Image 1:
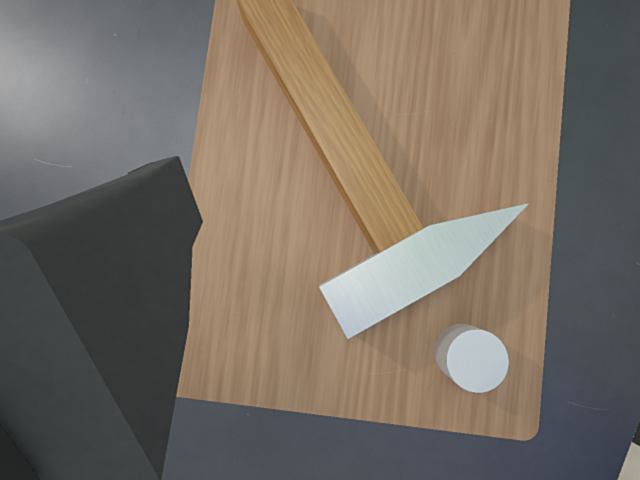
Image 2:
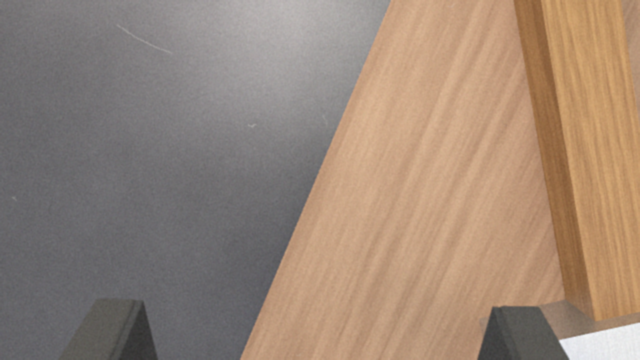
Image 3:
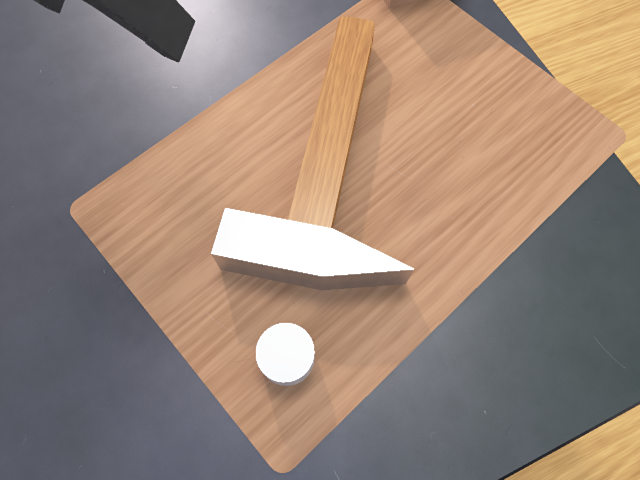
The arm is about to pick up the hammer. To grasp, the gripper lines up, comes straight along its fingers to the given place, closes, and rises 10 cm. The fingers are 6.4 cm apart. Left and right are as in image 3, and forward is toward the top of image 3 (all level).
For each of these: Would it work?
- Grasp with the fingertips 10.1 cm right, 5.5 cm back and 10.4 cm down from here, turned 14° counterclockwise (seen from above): Yes
